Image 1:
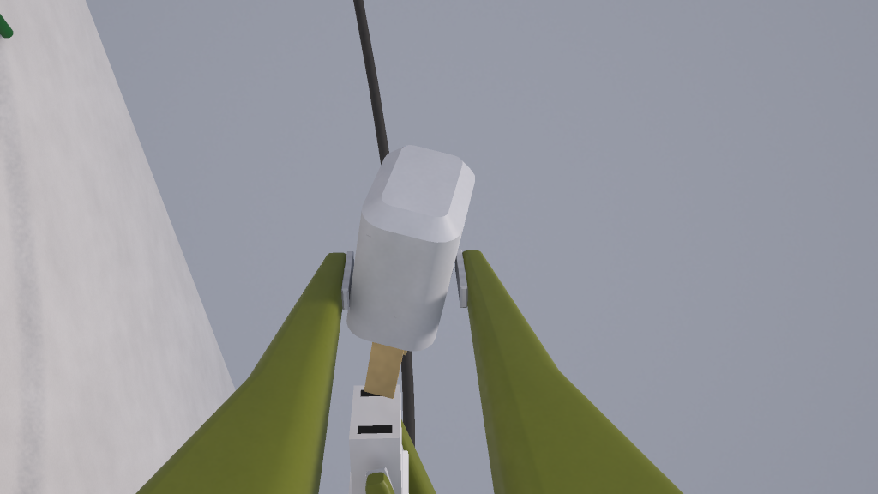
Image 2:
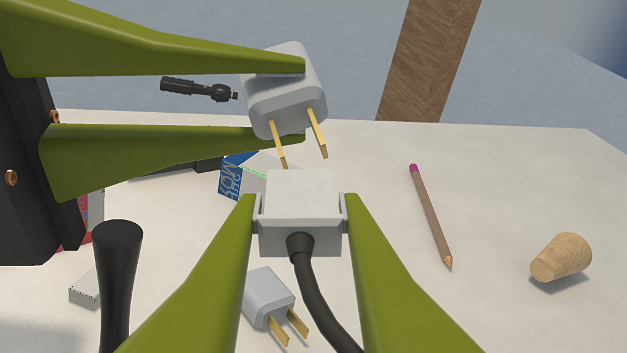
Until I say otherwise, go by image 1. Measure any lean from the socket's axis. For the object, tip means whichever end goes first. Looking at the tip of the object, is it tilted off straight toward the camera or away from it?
Away

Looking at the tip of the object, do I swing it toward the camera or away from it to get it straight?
Toward

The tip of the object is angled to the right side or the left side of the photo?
It is angled to the left side.

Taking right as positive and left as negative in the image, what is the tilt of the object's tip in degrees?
-9°

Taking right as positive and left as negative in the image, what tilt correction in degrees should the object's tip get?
9°

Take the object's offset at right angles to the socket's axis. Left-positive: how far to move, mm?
2.5 mm

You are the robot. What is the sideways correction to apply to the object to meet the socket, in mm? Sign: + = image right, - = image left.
-2.5 mm

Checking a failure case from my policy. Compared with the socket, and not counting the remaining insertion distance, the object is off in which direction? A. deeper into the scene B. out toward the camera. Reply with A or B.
A

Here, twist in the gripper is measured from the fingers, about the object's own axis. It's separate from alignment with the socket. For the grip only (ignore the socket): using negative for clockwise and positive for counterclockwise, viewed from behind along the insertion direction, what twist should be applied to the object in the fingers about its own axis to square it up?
13°

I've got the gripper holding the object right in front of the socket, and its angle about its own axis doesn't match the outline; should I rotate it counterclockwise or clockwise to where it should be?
Rotate it 12° counterclockwise.

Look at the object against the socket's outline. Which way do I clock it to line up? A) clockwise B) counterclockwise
B

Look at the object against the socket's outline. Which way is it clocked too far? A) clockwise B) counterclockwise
A
